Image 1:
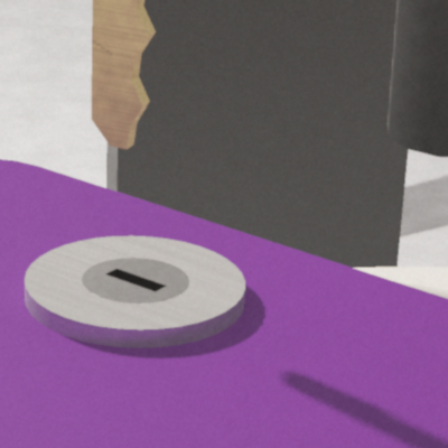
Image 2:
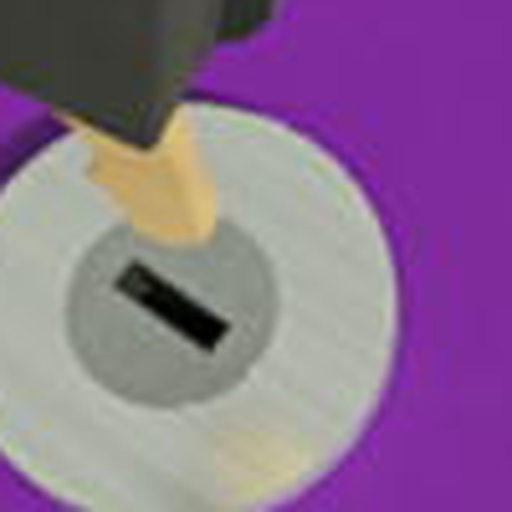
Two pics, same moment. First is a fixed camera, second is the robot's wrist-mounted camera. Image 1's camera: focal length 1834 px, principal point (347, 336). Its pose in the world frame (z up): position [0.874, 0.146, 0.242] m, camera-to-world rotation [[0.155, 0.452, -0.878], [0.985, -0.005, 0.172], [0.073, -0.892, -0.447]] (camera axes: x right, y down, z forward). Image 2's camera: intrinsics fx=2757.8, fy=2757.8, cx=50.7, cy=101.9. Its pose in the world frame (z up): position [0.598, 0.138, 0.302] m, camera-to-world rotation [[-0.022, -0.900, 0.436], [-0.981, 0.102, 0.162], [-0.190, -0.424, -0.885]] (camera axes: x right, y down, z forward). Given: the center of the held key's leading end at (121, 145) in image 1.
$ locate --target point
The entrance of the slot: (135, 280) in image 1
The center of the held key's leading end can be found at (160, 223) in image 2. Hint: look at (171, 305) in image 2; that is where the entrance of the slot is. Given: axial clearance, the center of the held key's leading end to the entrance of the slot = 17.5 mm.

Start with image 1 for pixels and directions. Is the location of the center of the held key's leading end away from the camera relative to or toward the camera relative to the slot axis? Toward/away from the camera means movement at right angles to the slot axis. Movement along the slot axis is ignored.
Away

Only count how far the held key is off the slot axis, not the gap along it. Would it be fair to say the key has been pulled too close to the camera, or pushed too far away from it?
pushed

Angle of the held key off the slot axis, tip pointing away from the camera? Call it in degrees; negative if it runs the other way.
0

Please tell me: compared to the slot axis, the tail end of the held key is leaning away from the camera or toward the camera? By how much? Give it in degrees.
0°

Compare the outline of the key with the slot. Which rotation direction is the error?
Counterclockwise
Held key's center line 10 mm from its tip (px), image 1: (123, 67)
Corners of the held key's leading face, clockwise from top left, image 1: (110, 145), (117, 141), (133, 144), (126, 149)
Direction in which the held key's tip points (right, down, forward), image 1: [-0.07, 0.89, 0.45]
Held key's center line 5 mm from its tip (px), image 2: (146, 188)
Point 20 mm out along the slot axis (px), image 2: (117, 178)
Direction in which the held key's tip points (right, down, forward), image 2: [0.19, 0.42, 0.89]
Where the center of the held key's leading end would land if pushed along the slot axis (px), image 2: (204, 331)
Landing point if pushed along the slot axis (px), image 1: (119, 273)

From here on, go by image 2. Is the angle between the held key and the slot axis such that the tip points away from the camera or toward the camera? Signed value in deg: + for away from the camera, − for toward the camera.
0

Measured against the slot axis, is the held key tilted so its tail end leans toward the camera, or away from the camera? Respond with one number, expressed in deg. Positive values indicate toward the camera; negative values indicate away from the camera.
0
